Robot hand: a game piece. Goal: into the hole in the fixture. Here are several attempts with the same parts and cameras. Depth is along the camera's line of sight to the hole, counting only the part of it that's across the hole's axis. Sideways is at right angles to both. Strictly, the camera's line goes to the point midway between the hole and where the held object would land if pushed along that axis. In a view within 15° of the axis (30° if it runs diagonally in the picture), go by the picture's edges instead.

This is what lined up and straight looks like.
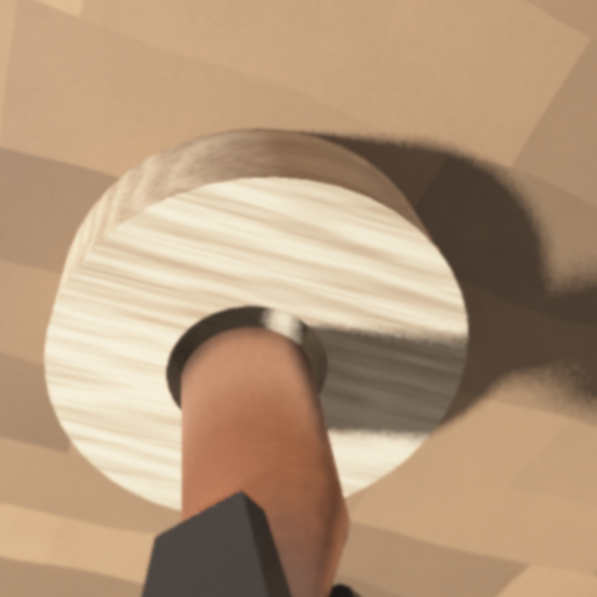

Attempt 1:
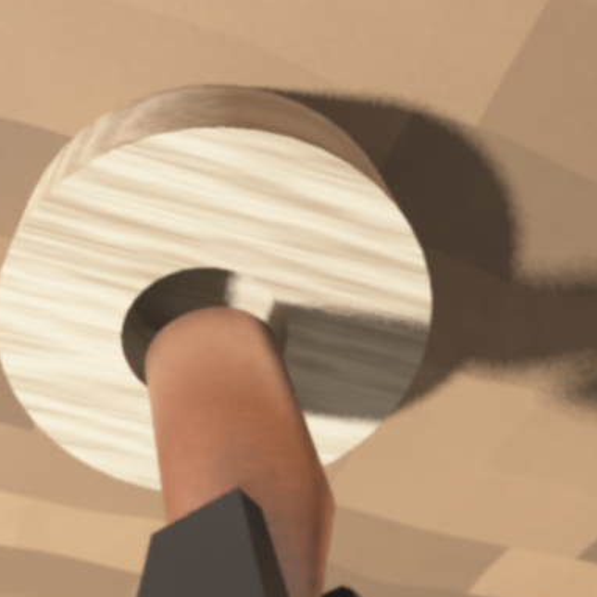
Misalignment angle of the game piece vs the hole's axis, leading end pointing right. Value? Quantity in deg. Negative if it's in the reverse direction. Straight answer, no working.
-7

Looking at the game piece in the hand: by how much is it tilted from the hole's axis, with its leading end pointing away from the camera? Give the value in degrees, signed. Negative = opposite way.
-5

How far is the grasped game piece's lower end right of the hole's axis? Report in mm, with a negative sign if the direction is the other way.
+1

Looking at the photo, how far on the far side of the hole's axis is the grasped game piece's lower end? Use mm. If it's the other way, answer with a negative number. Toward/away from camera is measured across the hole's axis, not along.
+2
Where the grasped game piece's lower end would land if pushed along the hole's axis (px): (211, 351)
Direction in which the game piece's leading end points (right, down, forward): [-0.12, -0.69, 0.71]
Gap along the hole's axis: 2 mm

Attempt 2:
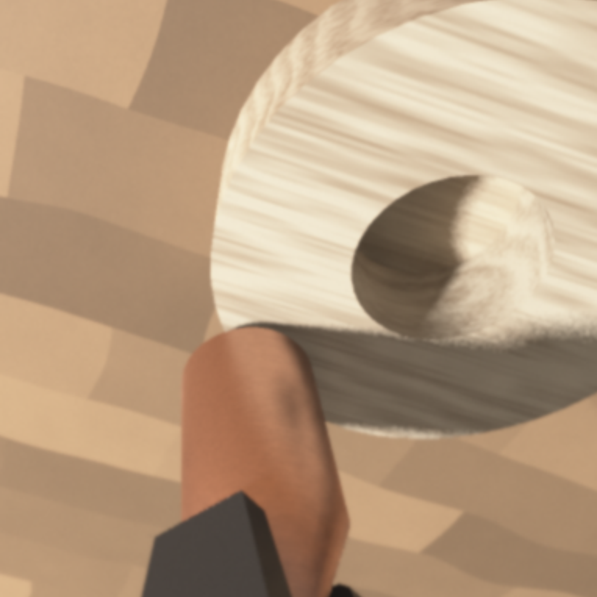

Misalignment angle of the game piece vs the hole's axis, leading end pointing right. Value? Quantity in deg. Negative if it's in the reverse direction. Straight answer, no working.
-7

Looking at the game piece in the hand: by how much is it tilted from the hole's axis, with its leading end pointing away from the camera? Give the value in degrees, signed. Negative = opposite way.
+4

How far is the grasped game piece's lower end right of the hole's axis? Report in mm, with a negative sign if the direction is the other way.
-31

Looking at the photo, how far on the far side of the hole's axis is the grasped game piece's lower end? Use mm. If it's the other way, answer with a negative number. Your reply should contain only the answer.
+16
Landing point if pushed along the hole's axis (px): (247, 370)
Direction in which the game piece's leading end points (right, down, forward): [0.01, -0.64, 0.77]
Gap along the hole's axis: 2 mm

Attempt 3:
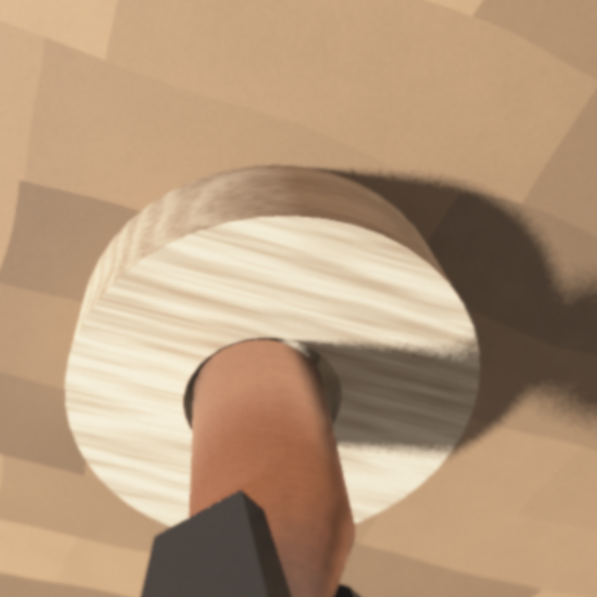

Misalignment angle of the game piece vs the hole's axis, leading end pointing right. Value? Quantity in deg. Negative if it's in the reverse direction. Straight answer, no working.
+1

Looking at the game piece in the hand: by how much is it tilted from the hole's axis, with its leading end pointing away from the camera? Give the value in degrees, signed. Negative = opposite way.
+2

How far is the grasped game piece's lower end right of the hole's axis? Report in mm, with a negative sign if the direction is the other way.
0

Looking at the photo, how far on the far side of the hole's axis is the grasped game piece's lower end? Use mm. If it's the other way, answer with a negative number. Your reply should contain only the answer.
-3
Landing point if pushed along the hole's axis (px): (257, 391)
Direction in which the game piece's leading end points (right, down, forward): [0.05, -0.60, 0.80]
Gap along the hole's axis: 1 mm

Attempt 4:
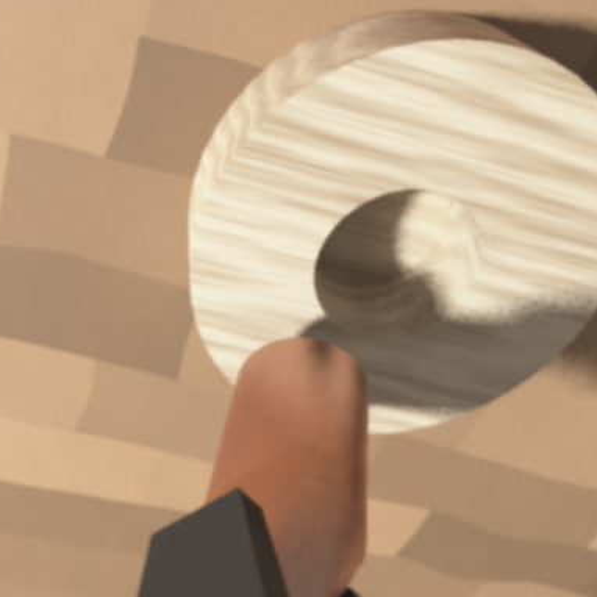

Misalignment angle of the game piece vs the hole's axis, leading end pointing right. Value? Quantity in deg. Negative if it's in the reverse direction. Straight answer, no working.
+11

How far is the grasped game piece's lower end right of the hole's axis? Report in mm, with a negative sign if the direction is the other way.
-20

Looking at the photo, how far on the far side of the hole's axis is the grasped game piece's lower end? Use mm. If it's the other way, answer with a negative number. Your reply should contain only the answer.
+9
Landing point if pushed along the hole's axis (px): (292, 351)
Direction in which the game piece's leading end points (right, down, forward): [0.22, -0.62, 0.75]
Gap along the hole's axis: 11 mm

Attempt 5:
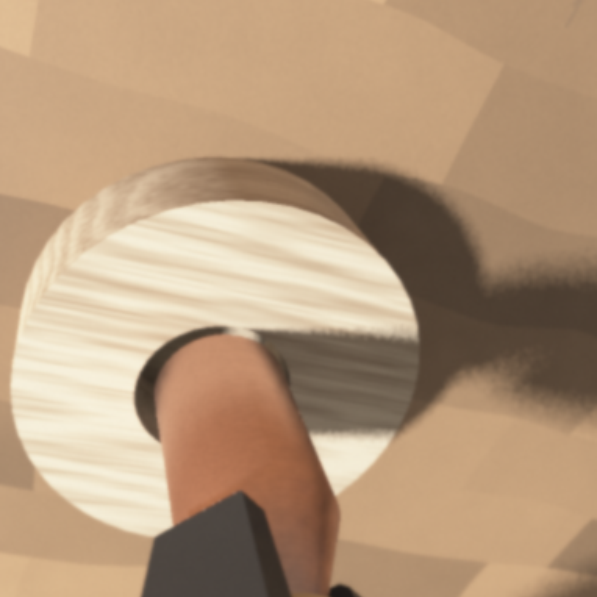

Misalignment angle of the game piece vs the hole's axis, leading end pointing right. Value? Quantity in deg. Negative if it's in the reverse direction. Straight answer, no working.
0

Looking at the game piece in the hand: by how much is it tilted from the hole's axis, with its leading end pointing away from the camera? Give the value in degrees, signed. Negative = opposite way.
0

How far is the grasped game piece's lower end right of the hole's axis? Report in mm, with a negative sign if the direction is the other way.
+1

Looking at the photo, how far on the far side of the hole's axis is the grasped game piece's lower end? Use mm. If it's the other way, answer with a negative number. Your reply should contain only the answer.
-2
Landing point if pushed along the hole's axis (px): (217, 384)
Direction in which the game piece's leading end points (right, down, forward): [-0.11, -0.59, 0.80]
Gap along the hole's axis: 1 mm

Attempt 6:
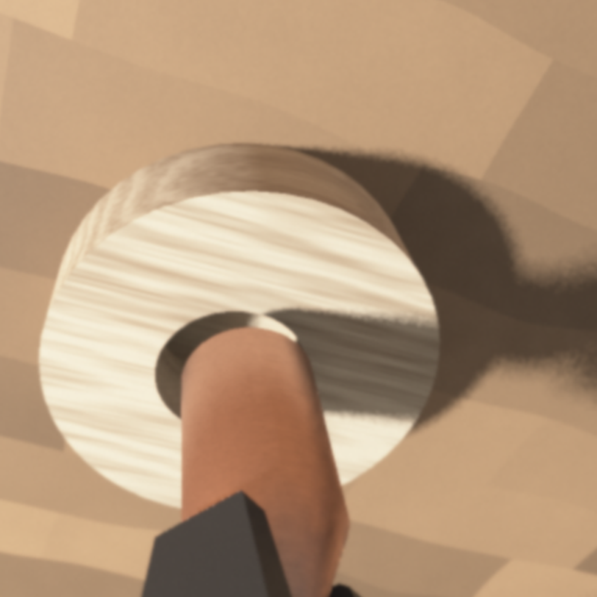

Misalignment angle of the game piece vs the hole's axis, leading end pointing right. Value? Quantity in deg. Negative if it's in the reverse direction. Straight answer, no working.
0

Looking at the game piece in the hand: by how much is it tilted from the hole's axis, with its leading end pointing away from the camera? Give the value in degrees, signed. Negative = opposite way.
0

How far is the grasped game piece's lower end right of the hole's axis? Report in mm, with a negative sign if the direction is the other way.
+3

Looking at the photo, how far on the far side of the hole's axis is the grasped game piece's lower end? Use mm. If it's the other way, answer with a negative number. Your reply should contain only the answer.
-4
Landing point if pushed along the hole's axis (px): (244, 358)
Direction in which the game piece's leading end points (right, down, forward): [0.01, -0.64, 0.77]
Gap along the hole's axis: 6 mm

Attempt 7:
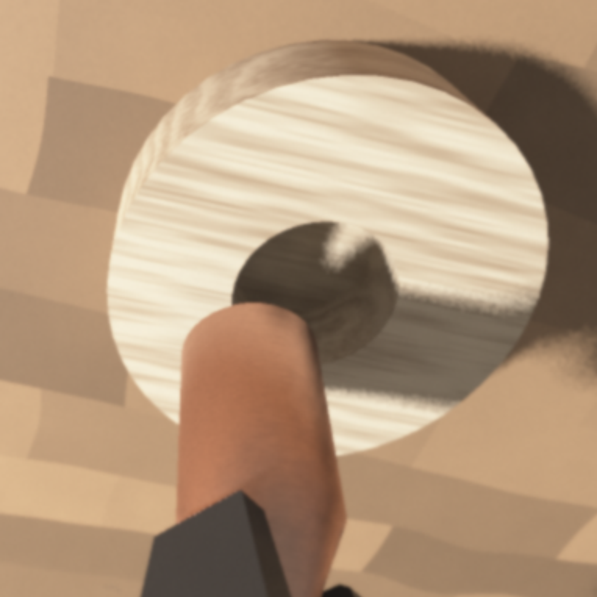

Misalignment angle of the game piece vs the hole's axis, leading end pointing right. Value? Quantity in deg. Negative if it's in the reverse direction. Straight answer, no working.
+3

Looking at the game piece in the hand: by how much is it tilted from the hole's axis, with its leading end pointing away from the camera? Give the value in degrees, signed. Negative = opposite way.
-7

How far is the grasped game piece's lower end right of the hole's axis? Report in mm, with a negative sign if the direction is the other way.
-12

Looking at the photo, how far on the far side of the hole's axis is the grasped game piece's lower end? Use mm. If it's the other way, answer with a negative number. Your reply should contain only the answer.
+3
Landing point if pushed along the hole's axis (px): (245, 330)
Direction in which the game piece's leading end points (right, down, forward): [0.03, -0.73, 0.68]
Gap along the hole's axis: 7 mm
